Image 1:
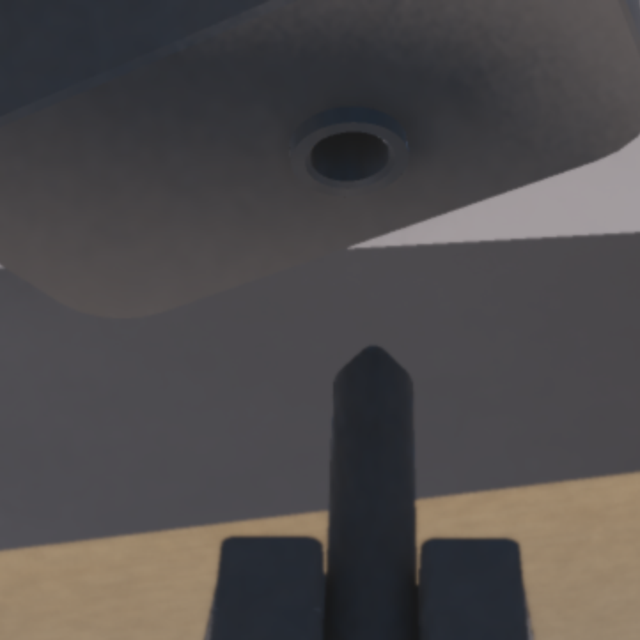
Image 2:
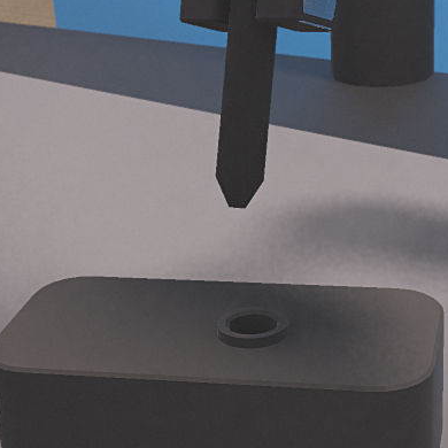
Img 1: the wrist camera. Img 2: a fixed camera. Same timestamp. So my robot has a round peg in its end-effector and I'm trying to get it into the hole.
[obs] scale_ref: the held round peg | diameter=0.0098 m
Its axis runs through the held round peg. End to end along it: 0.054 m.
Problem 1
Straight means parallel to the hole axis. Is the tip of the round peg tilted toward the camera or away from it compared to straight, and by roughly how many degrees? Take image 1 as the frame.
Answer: Away from the camera, 20.9°
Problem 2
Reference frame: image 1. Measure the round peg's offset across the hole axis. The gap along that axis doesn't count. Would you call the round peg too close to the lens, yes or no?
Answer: No
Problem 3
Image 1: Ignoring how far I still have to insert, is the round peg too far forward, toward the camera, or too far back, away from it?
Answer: It's too far back.
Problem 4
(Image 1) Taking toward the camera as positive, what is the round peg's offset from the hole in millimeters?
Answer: -3.0 mm
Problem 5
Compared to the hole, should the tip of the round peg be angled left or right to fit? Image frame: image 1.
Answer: Left.
